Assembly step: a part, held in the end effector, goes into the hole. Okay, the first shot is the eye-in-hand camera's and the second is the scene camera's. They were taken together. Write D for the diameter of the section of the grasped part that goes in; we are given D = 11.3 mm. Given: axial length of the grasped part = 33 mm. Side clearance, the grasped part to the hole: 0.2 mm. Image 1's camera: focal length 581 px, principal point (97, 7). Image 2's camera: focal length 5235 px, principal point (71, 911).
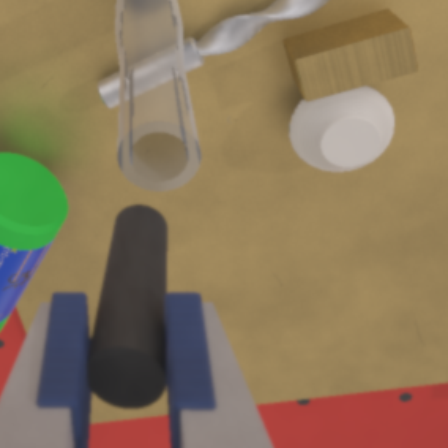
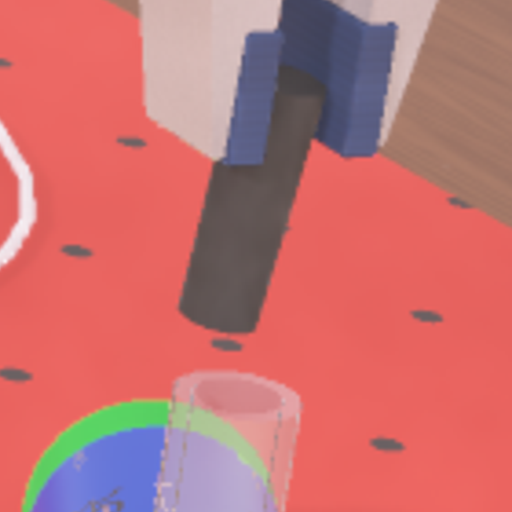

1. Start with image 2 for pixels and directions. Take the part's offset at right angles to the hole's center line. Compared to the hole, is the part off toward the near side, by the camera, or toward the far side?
Toward the far side, 12.5 mm.
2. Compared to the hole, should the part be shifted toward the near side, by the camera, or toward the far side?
Toward the near side, 12.5 mm.
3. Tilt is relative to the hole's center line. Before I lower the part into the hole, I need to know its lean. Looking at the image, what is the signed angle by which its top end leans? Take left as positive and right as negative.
-6.0°
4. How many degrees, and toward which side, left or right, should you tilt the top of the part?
6.0 degrees, left
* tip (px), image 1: (140, 227)
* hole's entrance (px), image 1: (159, 157)
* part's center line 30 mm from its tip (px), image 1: (126, 359)
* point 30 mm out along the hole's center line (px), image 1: (168, 276)
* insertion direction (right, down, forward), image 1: [0.05, -0.36, 0.93]
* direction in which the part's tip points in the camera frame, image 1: [0.14, -0.31, 0.94]
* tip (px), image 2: (217, 317)
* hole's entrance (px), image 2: (237, 395)
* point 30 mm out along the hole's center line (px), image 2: (272, 174)
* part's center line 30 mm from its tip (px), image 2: (275, 101)
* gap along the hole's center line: 5.4 mm
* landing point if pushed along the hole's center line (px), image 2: (211, 355)
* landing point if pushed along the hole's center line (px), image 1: (140, 208)
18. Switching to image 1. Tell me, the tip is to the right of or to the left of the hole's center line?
left
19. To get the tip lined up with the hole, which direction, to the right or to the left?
right
